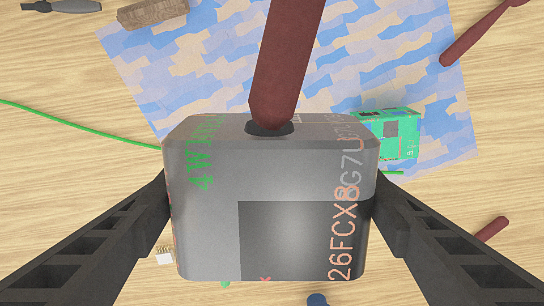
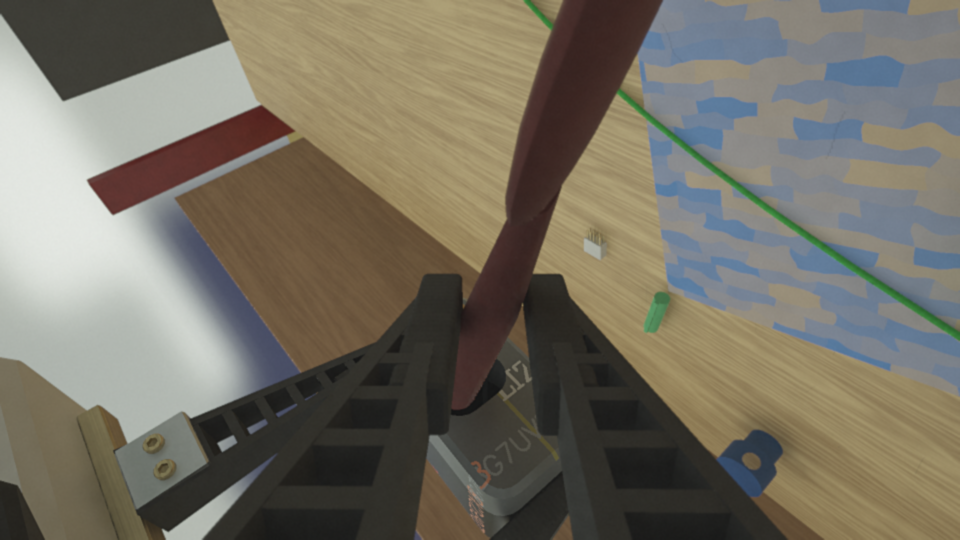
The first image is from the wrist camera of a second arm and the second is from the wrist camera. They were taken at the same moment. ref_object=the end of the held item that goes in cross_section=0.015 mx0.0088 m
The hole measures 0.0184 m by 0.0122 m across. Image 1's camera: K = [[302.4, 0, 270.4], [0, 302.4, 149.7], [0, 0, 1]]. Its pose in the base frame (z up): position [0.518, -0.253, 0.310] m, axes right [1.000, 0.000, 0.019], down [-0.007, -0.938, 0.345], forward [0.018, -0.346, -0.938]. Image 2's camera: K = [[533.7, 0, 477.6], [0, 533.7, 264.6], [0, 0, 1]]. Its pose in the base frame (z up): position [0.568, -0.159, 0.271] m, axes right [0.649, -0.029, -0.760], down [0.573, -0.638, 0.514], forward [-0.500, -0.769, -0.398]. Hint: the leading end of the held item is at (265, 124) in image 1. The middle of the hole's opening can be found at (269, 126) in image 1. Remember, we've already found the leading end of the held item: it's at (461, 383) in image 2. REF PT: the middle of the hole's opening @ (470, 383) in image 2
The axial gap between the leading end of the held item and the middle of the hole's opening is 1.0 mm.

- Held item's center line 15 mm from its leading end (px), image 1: (281, 62)
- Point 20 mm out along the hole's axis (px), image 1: (269, 41)
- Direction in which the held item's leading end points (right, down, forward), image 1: [-0.25, 0.92, 0.31]
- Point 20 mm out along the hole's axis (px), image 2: (467, 337)
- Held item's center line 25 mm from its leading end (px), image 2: (477, 345)
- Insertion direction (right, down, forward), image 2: [0.02, 0.64, 0.77]
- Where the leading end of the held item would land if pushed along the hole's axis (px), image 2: (461, 385)
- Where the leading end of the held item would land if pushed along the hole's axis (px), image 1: (265, 128)

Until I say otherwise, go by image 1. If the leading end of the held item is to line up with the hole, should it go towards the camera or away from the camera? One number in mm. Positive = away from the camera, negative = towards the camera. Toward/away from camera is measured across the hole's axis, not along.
1.9

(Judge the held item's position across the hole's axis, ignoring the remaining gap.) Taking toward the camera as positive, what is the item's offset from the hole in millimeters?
1.9 mm

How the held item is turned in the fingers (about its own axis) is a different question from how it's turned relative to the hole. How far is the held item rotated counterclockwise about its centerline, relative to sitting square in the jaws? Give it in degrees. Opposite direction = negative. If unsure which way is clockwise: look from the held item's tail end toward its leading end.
-27.9

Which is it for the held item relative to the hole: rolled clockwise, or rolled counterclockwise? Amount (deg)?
22.7 deg counterclockwise

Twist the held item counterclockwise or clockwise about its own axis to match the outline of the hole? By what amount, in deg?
22.7 deg clockwise

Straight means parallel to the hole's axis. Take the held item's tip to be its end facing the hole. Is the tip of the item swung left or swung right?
It's swung left.

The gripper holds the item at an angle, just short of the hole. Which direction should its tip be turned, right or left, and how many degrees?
Right, 14.3 degrees
